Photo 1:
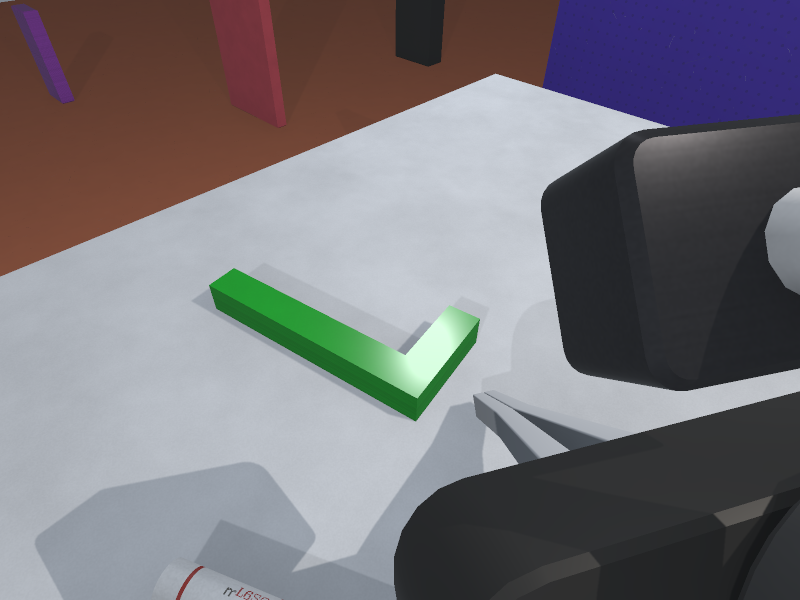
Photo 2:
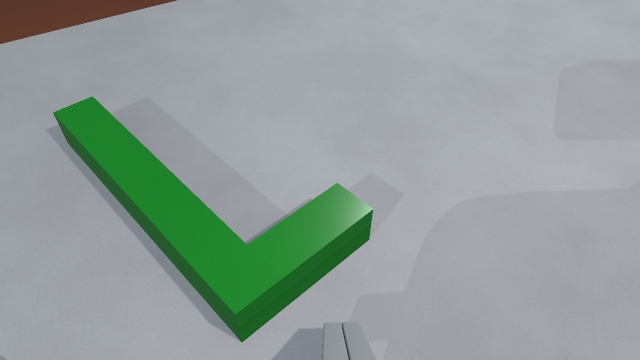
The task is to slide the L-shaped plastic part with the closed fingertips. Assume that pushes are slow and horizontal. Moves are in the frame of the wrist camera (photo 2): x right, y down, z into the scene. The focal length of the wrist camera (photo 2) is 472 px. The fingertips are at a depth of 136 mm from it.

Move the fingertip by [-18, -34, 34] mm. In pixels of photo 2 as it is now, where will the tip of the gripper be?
[286, 214]

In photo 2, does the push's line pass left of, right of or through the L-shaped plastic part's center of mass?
Right of it

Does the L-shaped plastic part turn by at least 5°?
Yes
